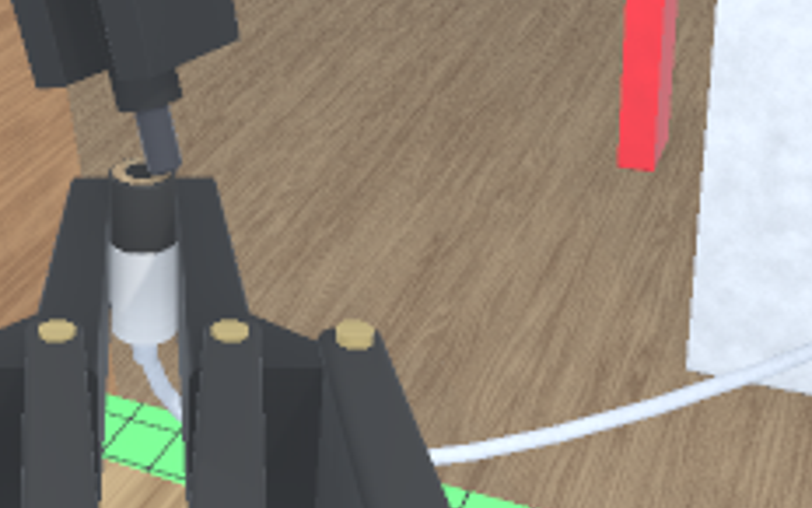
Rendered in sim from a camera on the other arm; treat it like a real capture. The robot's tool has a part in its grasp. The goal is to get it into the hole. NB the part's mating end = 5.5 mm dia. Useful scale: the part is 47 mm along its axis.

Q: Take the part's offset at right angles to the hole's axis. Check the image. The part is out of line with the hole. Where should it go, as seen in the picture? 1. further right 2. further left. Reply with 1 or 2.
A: 2
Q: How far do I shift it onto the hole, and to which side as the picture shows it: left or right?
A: 3.8 mm to the left
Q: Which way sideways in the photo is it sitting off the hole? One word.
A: right
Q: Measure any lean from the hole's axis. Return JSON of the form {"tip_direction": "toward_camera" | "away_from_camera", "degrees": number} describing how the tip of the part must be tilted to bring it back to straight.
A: {"tip_direction": "away_from_camera", "degrees": 13}
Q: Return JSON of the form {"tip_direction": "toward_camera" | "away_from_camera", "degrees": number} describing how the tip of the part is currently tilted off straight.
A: {"tip_direction": "toward_camera", "degrees": 13}
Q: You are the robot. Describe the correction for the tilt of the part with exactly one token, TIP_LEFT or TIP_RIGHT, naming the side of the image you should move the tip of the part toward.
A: TIP_LEFT
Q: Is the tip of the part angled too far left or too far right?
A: Too far right
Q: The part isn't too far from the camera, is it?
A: No, it isn't.
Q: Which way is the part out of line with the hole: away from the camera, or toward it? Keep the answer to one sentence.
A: It is out of line toward the camera.
